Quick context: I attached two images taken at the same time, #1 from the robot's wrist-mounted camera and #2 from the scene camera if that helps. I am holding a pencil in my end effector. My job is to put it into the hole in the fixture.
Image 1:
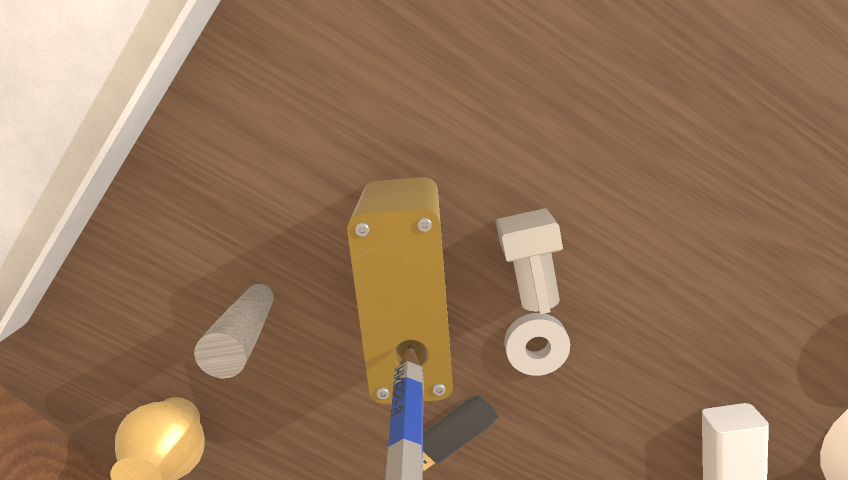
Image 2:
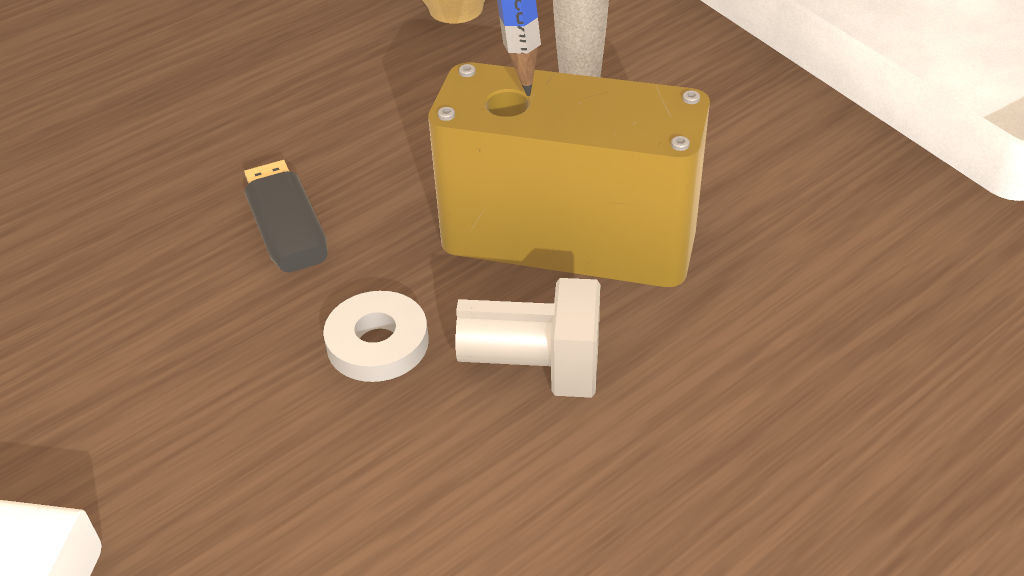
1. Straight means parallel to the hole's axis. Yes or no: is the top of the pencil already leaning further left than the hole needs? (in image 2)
yes
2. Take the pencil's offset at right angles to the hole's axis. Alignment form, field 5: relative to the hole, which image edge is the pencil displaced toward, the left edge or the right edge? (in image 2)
Right edge
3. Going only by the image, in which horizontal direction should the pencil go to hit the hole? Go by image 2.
Leftward
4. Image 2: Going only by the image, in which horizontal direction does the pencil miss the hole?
Rightward
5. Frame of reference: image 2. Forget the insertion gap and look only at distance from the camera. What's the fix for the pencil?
Move it away from the camera.
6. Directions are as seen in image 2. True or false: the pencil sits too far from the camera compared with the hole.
False
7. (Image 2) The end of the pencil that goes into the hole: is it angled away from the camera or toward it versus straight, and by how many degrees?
Toward the camera, 2°
